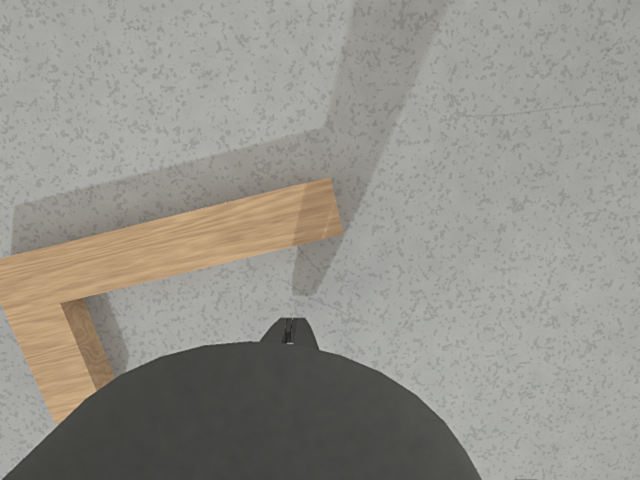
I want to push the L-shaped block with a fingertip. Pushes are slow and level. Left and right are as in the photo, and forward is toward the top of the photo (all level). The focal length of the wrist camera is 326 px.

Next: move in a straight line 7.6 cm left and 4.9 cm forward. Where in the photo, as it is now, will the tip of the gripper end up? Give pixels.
[117, 219]

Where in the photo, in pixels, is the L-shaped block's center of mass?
[141, 276]

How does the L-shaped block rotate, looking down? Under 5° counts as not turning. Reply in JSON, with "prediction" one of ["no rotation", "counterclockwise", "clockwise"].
{"prediction": "counterclockwise"}

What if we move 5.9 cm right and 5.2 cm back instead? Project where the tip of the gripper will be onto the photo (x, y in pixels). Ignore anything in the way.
[411, 418]

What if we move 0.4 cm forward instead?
[292, 315]
